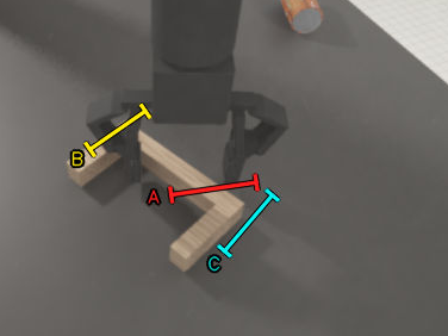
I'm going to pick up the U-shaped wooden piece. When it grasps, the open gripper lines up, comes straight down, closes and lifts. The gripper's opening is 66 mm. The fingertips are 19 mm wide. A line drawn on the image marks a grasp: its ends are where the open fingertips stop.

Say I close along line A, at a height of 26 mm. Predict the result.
The fingers miss it, and close on air.
